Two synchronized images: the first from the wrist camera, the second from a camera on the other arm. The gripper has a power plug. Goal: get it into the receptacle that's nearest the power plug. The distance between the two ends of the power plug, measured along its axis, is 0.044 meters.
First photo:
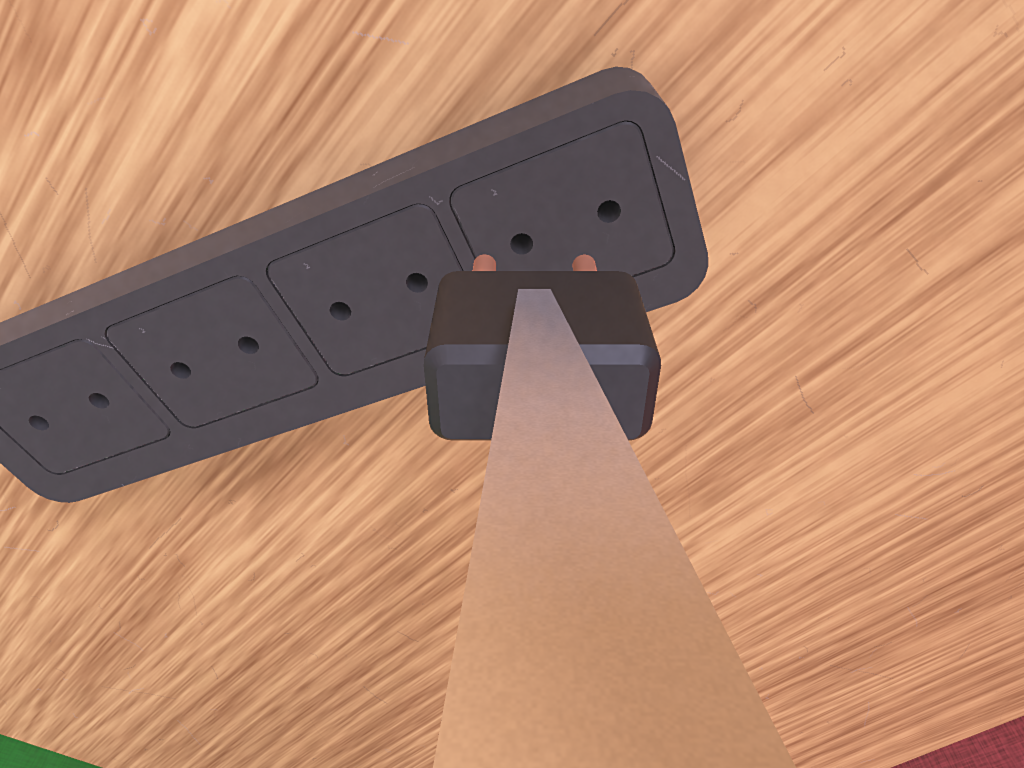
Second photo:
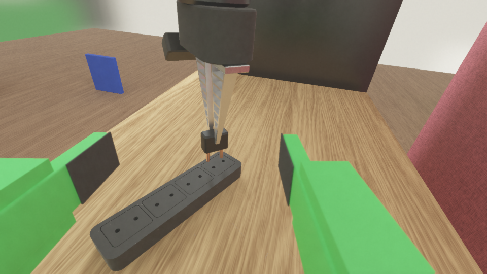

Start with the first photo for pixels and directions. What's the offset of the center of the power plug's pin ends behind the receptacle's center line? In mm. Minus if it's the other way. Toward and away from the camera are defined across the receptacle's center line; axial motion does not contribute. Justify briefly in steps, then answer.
The first photo: tip at (534, 263), receptacle at (564, 228)
The second photo: tip at (214, 159), receptacle at (218, 164)
Let g be the gap along the axis, d the offset away from the first photo's camera, and s the offset to the right in the first photo
s ≈ -6.7 mm
In the first photo it looks 5.6 mm out along the axis: 0.39 g + 0.92 d + 0.06 s = 5.6
In the second photo it looks 6.6 mm out along the axis: 0.76 g - 0.56 d + 0.33 s = 6.6
Solving: g = 12.5 mm, d = 1.2 mm
So: 1.2
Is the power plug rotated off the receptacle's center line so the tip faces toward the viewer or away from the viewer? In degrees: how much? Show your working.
Tip at (534, 263)
10 mm back along its center line: (535, 288)
If it were straight, that would be at (535, 288)
The difference has a component of 0.0 px away from the viewer
At about 4.96 px/mm, that's 0.0 / 4.96 = 0.0 mm
Its tail end leans asin(0.0 / 10) = 0° that way
So: 0°
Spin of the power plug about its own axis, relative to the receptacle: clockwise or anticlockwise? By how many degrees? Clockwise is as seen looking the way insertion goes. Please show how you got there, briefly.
Across its tip, its midline runs from (474, 263) to (594, 263)
Matched to the receptacle, that would run from (479, 283) to (591, 243)
So it's rolled about 22° clockwise
So: clockwise, 22°
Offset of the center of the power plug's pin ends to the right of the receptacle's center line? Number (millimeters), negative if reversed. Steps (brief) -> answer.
Tip at (534, 263), receptacle at (564, 228)
Gap along the axis ≈ 12.5 mm
Pushed straight in, it lands at (532, 237)
Its miss has a component of 32.7 px to the left
Scale that way ≈ 4.86 px/mm
Offset = 32.7 / 4.86 = 6.7 mm
So: -6.7
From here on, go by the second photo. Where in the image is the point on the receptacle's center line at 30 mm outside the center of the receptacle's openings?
(218, 146)
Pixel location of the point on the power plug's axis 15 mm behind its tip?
(214, 150)
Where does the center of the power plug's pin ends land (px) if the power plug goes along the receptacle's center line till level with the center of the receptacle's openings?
(214, 166)
